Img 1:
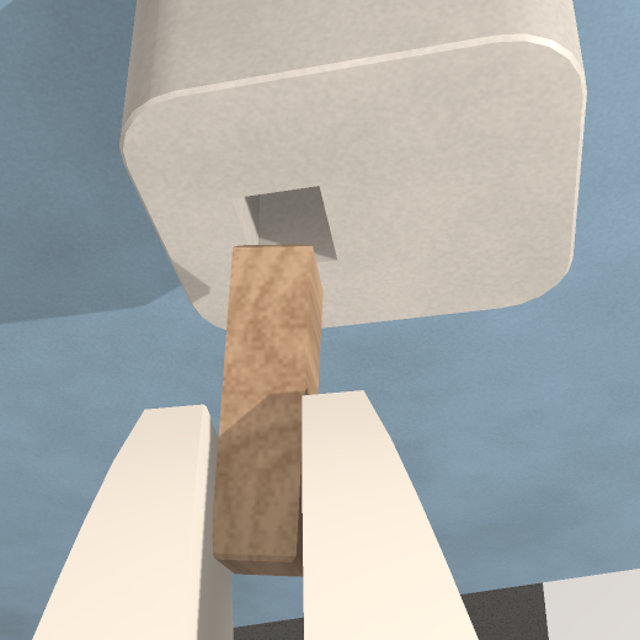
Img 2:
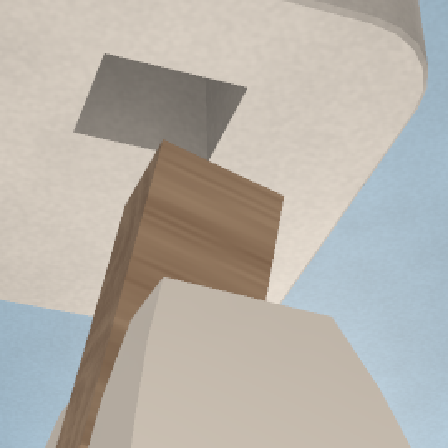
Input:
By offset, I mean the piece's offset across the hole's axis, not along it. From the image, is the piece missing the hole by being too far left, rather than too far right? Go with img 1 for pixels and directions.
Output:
Yes
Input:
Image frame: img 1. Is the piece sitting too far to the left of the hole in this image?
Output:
Yes
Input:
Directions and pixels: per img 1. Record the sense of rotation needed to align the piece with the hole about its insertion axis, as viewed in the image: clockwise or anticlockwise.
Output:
anticlockwise
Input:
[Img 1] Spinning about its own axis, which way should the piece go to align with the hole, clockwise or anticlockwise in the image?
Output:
It should go anticlockwise.
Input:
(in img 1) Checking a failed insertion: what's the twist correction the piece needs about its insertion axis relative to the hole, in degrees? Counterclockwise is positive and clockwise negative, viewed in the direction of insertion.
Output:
4.5°
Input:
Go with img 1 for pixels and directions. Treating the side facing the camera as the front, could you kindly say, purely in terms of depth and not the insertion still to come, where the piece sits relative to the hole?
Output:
In front of it
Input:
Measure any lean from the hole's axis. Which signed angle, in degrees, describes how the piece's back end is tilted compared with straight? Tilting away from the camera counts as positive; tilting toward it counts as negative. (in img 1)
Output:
+13.4°
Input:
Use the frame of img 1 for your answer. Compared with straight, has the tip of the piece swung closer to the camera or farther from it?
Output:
closer
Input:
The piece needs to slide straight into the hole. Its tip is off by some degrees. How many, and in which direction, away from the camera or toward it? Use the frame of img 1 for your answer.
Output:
13.4 degrees, toward the camera.
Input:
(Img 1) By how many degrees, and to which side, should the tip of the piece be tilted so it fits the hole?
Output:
2.1° to the left
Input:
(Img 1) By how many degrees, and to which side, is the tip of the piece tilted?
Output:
2.1° to the right
